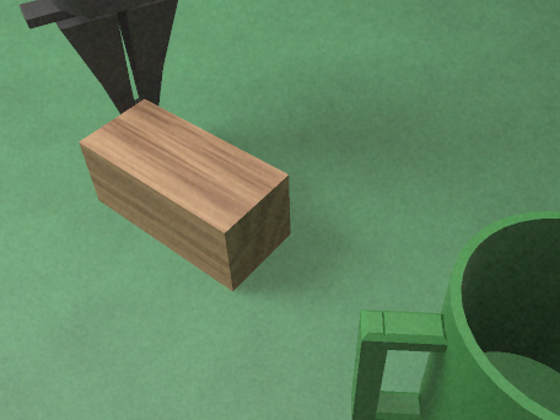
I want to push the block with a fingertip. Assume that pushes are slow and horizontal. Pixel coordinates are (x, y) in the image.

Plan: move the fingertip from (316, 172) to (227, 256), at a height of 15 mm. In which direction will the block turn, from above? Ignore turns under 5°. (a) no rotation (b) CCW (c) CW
c
